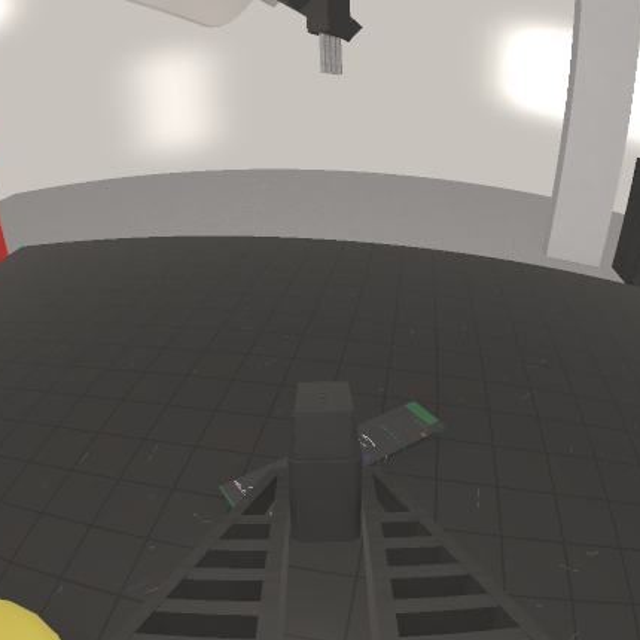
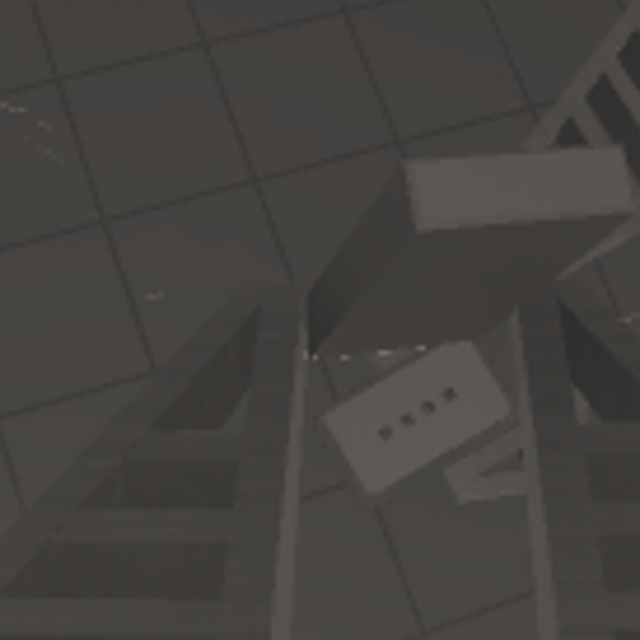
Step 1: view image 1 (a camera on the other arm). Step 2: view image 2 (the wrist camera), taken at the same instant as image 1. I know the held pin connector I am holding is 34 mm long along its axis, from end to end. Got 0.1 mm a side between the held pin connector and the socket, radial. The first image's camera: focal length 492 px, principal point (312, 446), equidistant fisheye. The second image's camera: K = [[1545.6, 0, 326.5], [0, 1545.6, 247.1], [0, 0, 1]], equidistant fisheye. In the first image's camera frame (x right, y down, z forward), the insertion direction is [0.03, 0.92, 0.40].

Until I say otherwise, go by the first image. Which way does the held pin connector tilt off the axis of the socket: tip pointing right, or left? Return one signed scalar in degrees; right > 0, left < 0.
+1
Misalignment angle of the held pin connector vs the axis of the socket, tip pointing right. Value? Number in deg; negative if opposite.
+1
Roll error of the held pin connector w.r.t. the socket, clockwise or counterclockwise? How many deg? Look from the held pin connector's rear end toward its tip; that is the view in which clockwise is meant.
22° clockwise
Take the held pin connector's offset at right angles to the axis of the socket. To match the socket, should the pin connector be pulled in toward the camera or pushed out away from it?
Pulled in
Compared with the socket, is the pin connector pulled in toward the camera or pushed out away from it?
Pushed out
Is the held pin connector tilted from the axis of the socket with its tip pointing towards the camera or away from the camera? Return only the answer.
Away
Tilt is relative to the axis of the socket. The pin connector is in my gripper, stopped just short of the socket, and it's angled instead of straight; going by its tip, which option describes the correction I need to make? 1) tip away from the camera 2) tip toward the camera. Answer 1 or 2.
2
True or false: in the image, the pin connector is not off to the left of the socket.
True
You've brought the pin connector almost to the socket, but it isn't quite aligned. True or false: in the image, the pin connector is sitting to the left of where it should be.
False
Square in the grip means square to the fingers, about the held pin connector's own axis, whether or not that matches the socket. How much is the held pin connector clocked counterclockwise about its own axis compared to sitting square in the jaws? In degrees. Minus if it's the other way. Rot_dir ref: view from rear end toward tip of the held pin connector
+9
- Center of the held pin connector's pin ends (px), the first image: (331, 73)
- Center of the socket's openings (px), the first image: (323, 395)
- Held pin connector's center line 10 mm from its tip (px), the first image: (329, 19)
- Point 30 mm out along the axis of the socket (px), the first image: (319, 221)
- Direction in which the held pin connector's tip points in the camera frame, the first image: [0.04, 0.76, 0.64]
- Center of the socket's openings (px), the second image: (417, 413)
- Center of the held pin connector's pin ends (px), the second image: (364, 348)
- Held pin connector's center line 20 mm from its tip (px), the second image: (446, 265)
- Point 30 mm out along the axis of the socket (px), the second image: (418, 392)
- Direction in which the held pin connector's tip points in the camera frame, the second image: [-0.20, 0.29, 0.94]
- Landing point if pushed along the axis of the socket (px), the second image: (381, 404)
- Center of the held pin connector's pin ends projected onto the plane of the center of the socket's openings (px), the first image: (338, 390)
